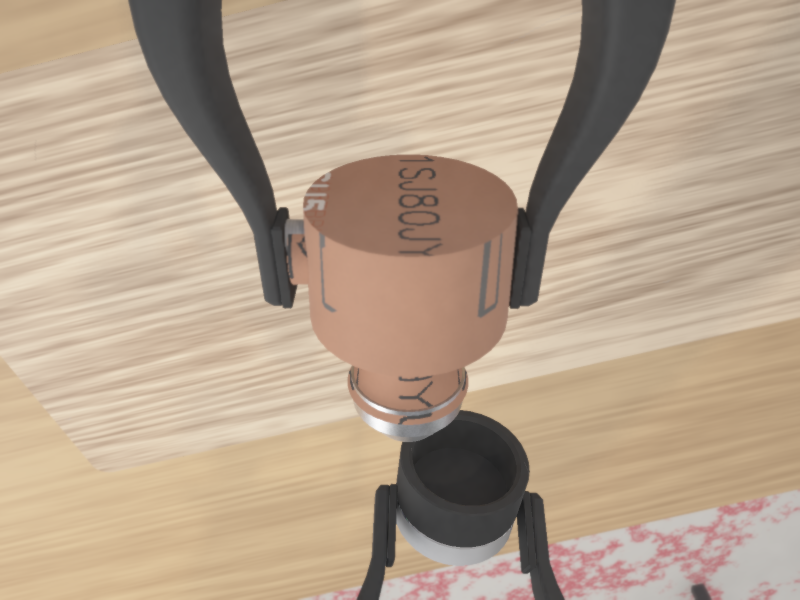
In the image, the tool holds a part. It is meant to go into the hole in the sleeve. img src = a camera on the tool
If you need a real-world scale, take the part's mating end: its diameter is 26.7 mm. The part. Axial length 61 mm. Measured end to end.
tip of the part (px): (407, 416)
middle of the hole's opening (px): (465, 457)
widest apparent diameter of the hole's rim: 106 px
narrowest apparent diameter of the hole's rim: 82 px
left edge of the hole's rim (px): (413, 446)
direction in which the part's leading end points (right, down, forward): [0.00, 0.80, 0.61]
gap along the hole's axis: 14 mm
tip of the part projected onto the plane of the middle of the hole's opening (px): (402, 451)
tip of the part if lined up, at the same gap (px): (473, 423)

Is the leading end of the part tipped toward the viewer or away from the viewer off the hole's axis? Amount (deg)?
away, 0.9°

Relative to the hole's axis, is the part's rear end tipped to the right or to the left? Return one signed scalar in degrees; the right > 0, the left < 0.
-4.7

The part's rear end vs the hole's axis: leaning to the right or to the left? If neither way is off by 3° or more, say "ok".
left
